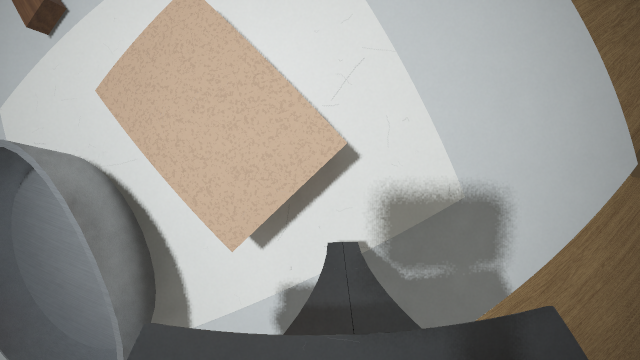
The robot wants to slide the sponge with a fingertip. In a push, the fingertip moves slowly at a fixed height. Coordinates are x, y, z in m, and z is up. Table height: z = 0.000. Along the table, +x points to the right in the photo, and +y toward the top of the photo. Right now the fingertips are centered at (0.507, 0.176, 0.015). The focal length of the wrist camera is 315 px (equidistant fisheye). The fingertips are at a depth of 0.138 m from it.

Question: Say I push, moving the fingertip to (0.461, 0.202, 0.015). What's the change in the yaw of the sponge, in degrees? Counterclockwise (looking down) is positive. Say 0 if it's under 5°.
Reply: -12

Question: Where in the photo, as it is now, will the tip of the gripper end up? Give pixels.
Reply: (238, 189)

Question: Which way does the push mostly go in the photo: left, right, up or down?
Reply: left

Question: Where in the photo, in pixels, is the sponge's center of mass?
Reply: (213, 113)

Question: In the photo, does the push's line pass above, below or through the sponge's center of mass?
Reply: Below it

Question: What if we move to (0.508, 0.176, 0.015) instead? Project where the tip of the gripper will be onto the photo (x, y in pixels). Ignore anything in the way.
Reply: (345, 246)

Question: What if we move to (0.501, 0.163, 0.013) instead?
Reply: (327, 272)

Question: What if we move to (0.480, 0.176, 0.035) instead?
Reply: (274, 261)

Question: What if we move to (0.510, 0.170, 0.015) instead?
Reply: (349, 259)
